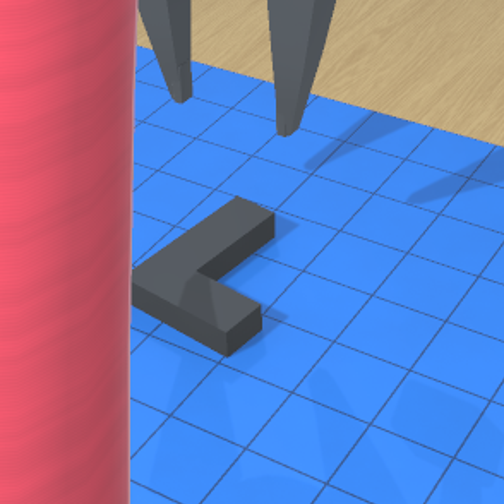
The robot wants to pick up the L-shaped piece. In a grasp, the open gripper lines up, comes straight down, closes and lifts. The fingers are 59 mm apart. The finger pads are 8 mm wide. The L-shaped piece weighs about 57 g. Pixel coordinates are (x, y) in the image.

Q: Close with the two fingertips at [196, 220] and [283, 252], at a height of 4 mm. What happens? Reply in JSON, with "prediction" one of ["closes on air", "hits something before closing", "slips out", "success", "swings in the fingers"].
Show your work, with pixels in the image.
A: Way in: clear.
The fingers overlap it by 13 mm from their tips.
Width at the pads: 27 mm
Once gripped, the pads press on it about 5° from head-on.
Weight: about 57 g
Center of mass: [204, 273], 43 mm horizontally from the middle of where it's gripped
The pads can hold that.
Answer: {"prediction": "success"}
